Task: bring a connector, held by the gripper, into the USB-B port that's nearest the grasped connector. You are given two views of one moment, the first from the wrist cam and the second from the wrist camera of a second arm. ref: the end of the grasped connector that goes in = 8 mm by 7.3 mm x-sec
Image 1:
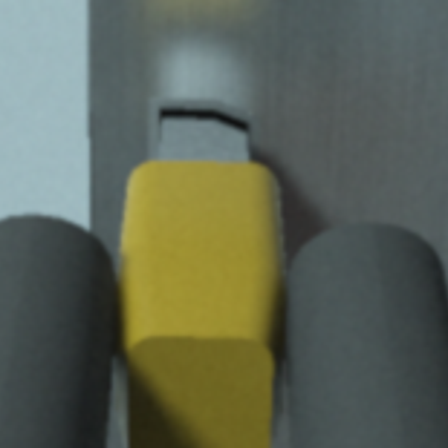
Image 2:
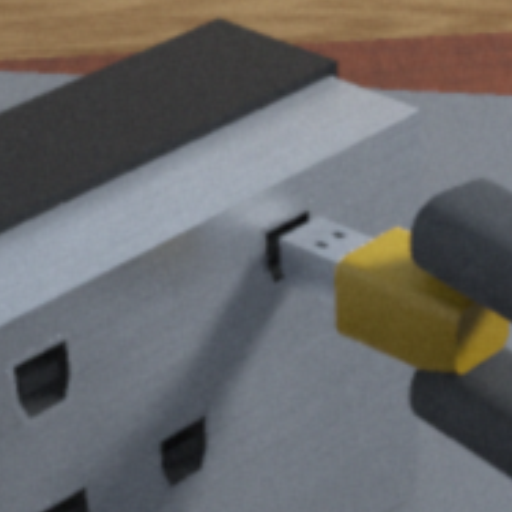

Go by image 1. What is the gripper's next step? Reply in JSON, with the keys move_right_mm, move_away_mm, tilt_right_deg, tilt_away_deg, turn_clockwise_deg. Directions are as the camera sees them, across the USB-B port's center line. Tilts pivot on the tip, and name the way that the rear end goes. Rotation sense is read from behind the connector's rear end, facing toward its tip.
{"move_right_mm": 0.0, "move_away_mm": 0.3, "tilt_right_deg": 0, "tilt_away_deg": 0, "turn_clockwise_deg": 0}
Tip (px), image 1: (203, 160)
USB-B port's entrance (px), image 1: (203, 152)
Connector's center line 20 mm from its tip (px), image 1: (201, 300)
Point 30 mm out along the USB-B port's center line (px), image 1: (201, 379)
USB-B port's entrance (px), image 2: (287, 248)
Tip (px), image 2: (299, 251)
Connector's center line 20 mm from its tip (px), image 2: (413, 299)
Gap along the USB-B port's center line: 2 mm
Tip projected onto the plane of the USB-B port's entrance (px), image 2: (289, 247)
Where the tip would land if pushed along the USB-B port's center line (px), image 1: (203, 149)
